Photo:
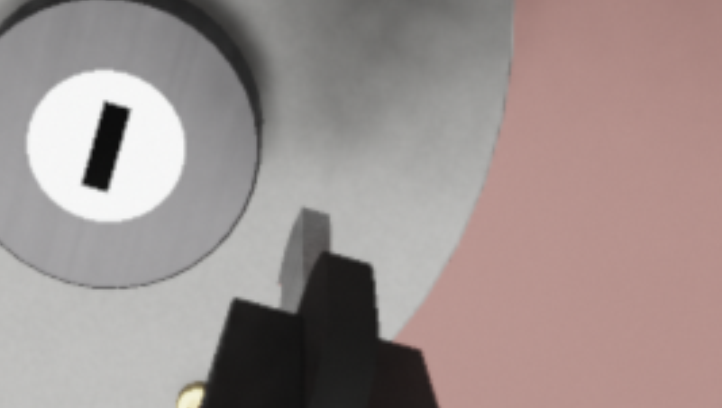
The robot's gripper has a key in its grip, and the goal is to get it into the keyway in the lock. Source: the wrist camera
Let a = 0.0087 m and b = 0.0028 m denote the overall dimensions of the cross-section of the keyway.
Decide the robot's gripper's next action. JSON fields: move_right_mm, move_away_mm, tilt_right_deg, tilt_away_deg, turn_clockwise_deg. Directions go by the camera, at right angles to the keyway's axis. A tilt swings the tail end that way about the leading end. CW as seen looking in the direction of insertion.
{"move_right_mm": -18.8, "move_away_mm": -2.7, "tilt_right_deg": 0, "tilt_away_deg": 0, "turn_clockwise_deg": 0}
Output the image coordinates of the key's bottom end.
(301, 242)
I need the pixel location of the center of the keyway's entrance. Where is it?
(106, 147)
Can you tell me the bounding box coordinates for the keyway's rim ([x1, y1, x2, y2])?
[79, 99, 133, 194]
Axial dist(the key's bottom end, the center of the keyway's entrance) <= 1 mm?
no
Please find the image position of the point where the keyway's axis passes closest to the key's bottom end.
(95, 181)
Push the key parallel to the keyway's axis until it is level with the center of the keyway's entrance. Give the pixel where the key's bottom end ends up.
(302, 205)
